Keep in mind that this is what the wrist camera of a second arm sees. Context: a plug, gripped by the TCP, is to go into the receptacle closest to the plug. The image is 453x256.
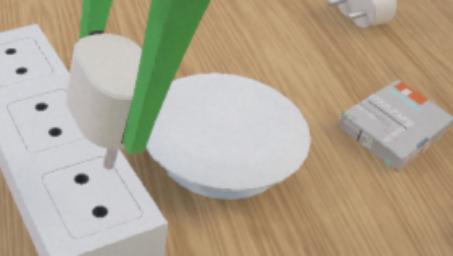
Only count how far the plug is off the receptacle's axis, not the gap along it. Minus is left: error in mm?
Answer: 3.7 mm
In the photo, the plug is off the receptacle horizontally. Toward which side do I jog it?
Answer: The left side
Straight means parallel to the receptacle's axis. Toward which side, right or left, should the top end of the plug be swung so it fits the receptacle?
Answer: left
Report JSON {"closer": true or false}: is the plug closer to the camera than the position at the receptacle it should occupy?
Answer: {"closer": false}
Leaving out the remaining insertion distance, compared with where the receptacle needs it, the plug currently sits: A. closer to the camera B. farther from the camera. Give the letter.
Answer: B
